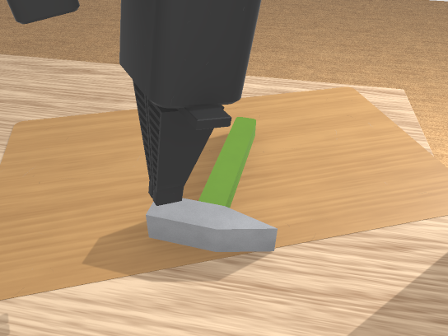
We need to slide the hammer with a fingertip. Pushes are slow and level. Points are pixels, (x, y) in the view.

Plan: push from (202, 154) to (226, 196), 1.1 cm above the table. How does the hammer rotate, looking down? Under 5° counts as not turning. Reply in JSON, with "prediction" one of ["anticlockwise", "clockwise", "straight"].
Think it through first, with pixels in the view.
In the view, it goes mostly down.
The center of mass is at (204, 218).
The push's line passes right of the center of mass.
Pushing down, right of the center of mass, turns it clockwise.
Answer: {"prediction": "clockwise"}
